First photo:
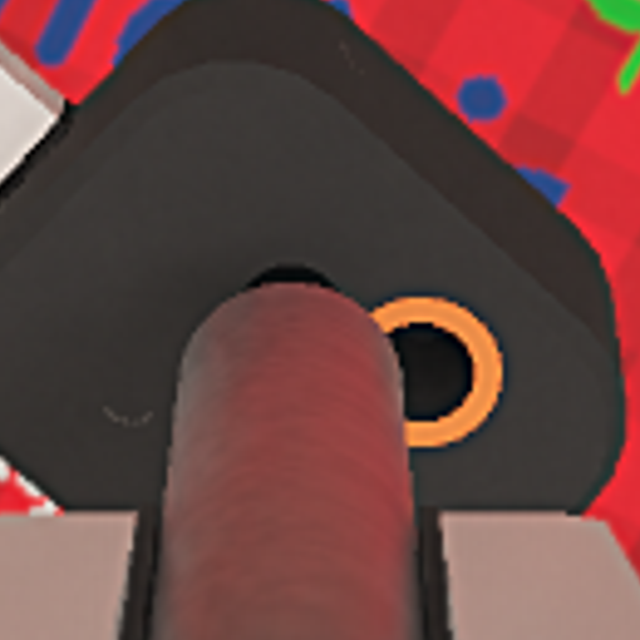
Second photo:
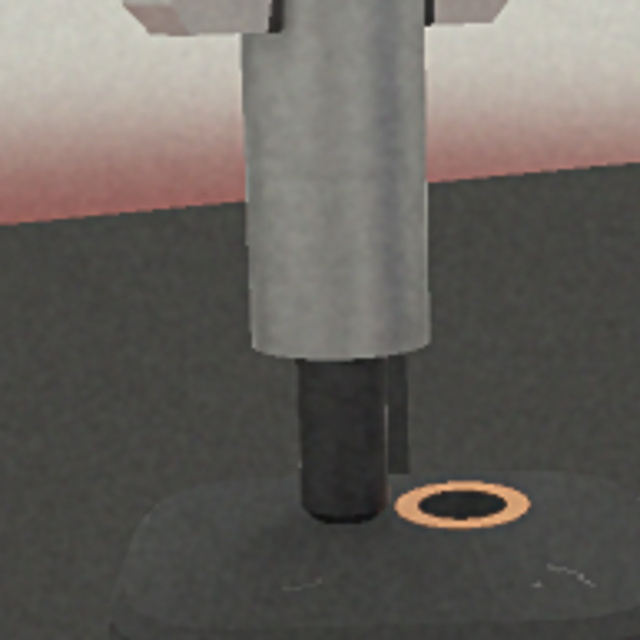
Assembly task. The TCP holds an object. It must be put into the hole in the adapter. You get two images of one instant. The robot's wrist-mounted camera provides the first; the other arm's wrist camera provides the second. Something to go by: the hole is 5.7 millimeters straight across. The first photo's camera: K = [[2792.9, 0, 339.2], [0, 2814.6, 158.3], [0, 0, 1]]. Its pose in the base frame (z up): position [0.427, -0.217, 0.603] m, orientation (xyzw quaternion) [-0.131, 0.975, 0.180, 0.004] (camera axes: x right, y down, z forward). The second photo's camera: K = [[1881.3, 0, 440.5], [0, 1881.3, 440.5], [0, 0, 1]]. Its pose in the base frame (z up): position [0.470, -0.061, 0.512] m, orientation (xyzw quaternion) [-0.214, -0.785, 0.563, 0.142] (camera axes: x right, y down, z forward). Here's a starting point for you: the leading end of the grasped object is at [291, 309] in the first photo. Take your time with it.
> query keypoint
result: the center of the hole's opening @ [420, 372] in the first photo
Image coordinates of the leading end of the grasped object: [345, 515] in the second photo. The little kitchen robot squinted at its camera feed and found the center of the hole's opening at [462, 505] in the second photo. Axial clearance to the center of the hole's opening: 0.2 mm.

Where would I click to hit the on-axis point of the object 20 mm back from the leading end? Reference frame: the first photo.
[289, 463]
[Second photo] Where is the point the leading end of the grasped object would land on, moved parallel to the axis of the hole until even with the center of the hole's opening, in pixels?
[345, 519]
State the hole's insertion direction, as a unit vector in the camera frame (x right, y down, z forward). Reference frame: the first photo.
[0.04, -0.34, 0.94]
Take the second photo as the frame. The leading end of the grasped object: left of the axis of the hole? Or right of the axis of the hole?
Left
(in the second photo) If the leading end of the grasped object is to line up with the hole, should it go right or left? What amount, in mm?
7.4 mm right
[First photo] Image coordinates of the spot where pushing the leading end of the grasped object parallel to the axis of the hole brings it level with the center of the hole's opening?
[291, 307]
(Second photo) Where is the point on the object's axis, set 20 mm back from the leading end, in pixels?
[336, 193]
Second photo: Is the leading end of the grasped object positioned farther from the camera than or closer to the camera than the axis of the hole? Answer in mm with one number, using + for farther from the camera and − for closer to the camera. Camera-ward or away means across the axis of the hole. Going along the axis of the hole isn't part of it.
-2.0
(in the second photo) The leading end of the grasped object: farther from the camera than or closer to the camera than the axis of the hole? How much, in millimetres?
2.0 mm closer
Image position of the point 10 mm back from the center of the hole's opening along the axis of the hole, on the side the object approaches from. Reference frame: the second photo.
[459, 352]
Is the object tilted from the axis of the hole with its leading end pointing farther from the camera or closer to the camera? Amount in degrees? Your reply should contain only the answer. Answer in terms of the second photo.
4° closer
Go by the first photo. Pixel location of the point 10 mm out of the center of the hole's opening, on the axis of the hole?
[417, 456]
